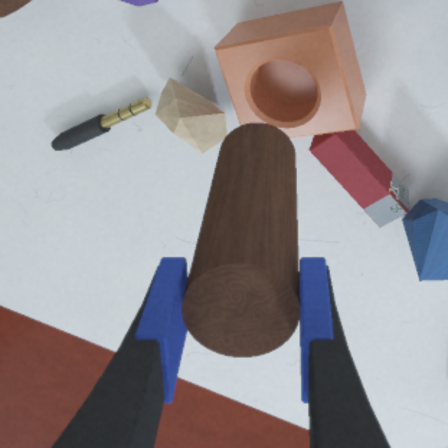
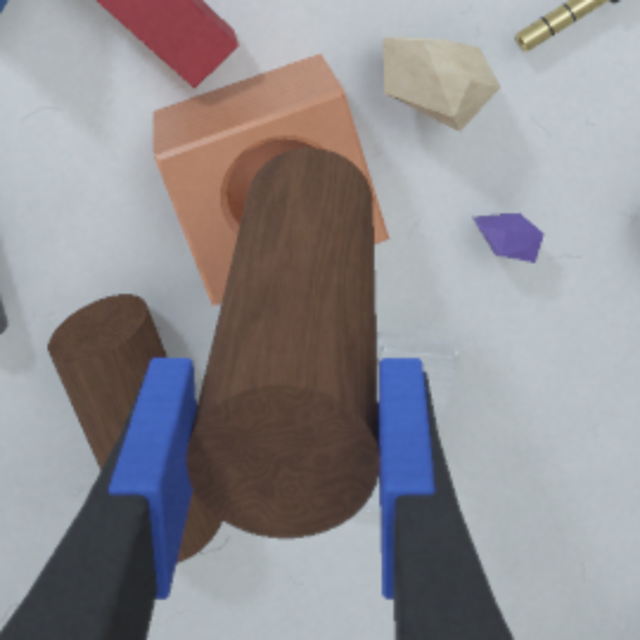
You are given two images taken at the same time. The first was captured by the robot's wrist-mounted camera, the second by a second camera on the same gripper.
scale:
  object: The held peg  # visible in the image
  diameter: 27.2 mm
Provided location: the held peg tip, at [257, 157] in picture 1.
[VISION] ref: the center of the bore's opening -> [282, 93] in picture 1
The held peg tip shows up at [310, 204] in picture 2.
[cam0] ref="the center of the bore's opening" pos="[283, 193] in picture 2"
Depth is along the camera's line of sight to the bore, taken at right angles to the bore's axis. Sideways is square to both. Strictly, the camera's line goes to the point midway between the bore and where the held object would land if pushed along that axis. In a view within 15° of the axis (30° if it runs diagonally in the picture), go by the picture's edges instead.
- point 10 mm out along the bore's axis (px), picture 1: [275, 105]
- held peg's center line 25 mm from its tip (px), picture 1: [253, 197]
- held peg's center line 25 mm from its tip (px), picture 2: [303, 272]
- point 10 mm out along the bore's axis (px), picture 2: [289, 211]
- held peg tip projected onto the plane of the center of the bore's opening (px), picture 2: [289, 151]
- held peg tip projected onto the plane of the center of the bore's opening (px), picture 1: [277, 117]
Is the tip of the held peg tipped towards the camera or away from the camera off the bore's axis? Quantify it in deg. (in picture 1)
9° away
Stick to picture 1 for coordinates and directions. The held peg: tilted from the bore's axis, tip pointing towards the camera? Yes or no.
no
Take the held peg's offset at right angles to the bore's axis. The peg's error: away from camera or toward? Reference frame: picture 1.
Away from the camera.
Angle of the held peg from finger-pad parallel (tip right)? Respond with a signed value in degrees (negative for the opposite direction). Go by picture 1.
0
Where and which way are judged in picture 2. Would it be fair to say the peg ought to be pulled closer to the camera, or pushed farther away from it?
pushed
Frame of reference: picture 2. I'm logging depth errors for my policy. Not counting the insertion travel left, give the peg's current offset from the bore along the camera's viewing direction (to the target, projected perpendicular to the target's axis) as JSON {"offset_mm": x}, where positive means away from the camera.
{"offset_mm": -10.1}
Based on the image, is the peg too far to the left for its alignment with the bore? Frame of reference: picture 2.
No
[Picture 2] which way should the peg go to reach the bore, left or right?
left
